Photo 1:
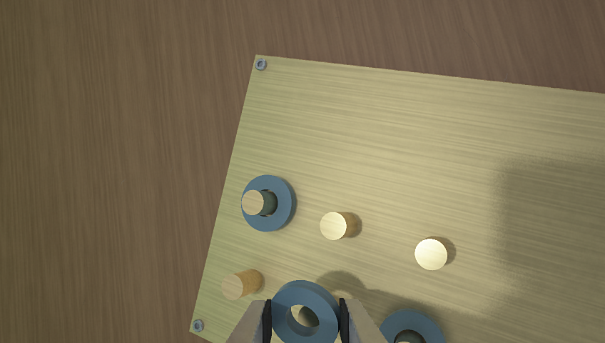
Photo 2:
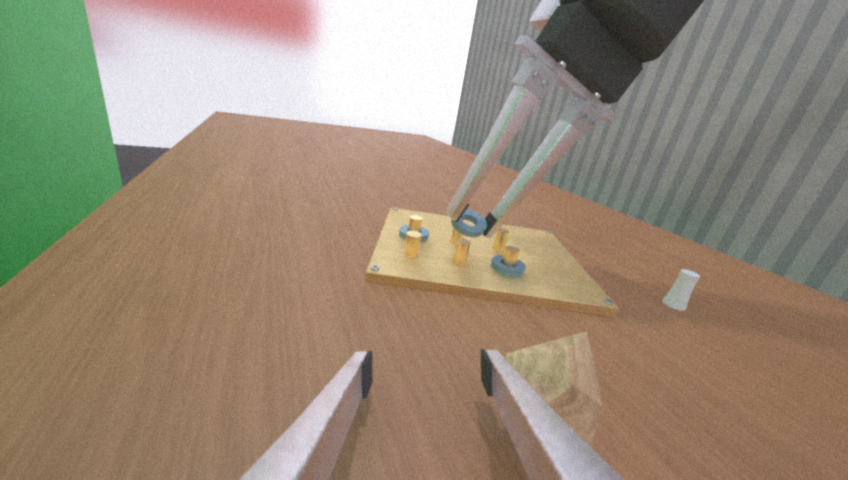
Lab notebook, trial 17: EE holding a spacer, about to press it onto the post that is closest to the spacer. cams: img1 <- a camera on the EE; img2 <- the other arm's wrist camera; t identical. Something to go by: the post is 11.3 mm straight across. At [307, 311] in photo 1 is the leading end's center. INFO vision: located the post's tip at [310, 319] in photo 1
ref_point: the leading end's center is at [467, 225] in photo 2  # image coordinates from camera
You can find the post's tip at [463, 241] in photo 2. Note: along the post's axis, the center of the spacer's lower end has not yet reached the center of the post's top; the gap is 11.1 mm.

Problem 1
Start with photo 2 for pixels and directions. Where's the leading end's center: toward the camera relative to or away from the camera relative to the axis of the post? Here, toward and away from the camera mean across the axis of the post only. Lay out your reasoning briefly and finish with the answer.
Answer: Photo 2: leading end at [467, 225], post at [463, 241]
Photo 1: leading end at [307, 311], post at [310, 319]
Let g be the gap along the axis, d the offset away from photo 2's camera, and s the offset to the right in photo 2
s ≈ 0.4 mm
In photo 2 it looks 12.7 mm out along the axis: 0.93 g + 0.37 d = 12.7
In photo 1 it looks -0.3 mm out along the axis: 0.44 g - 0.79 d - 0.44 s = -0.3
Solving: g = 11.1 mm, d = 6.4 mm
So: away
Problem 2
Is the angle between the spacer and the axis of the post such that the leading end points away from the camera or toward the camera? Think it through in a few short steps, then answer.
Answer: If it were straight, the spacer would be seen about 71° from end-on
It's seen about 54° from end-on
Its tail end leans 71 - 54 = 17° toward the camera, so its leading end points away from the camera
So: away
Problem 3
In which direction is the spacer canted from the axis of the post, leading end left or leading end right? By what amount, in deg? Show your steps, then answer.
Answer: Leading end at [467, 225]
10 mm back along its center line: [471, 215]
If it were straight, that would be at [470, 213]
The difference has a component of 2.2 px right
At about 1.32 px/mm, that's 2.2 / 1.32 = 1.7 mm
Its tail end leans asin(1.7 / 10) = 10° that way, so its leading end points left
So: 10° left
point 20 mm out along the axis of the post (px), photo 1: [290, 333]
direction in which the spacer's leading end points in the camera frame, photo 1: [0.33, -0.25, 0.91]
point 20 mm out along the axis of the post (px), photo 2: [468, 217]
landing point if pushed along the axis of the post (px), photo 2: [464, 238]
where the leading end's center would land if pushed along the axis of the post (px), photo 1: [317, 305]
